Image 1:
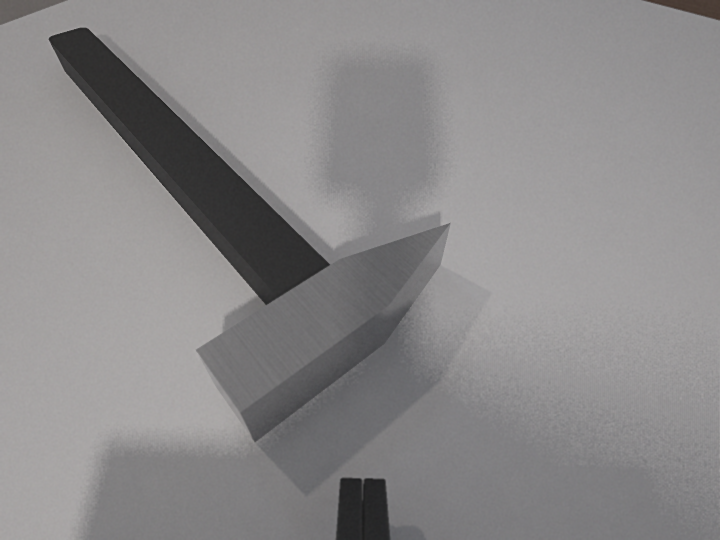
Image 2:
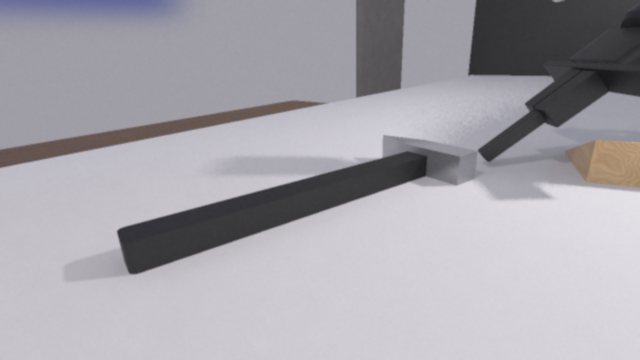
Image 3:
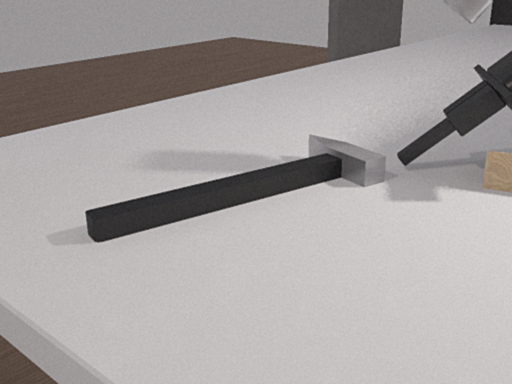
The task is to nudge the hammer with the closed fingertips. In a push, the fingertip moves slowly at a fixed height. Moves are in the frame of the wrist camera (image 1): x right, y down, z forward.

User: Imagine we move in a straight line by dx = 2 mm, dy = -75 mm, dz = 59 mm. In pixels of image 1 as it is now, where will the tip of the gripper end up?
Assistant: [366, 223]

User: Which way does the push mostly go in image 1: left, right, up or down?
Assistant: up

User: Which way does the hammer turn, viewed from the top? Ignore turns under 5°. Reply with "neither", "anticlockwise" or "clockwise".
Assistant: anticlockwise
